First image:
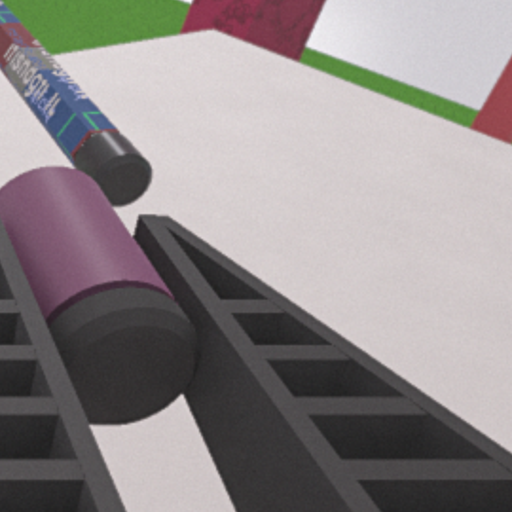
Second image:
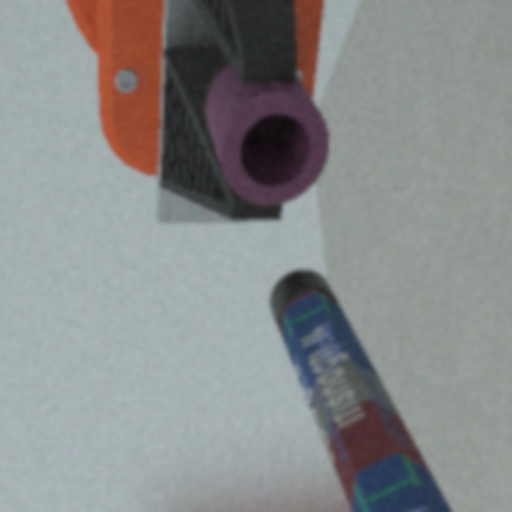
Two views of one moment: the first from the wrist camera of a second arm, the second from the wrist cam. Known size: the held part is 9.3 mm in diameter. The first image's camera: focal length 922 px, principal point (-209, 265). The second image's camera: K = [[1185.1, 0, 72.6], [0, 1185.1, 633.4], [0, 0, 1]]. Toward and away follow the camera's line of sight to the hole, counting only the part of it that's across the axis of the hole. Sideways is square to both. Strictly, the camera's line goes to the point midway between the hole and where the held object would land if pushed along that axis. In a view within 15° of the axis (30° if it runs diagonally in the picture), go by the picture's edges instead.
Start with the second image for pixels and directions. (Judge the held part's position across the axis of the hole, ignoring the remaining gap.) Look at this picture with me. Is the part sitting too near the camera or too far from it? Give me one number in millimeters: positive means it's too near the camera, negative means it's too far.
-16.9 mm

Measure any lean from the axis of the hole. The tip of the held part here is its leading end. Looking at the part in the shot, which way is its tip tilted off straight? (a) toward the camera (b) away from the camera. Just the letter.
b

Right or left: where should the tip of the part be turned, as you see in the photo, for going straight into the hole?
right

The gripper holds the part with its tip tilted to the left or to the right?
The tip is tilted to the left.
